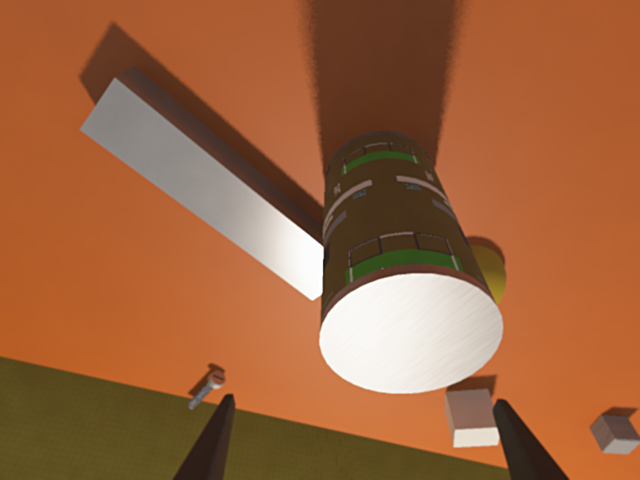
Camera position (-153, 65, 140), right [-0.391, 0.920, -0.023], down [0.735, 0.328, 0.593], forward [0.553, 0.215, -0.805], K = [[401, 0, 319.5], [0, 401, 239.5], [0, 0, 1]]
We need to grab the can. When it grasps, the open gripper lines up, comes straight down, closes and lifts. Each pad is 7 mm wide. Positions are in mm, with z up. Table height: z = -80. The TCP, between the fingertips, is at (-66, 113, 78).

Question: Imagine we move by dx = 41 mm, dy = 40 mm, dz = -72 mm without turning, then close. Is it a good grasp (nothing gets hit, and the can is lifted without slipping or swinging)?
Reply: No.
